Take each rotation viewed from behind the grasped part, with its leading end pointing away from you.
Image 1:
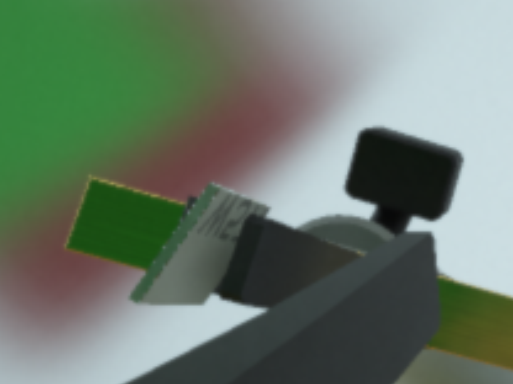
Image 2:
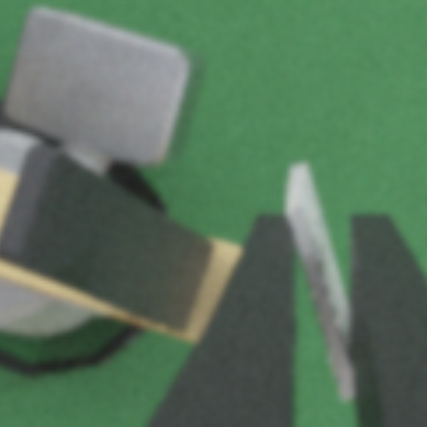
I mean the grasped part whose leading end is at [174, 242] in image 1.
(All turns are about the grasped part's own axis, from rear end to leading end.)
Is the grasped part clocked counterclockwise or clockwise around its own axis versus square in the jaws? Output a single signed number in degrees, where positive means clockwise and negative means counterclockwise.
-16

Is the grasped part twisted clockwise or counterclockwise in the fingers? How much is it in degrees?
16° counterclockwise
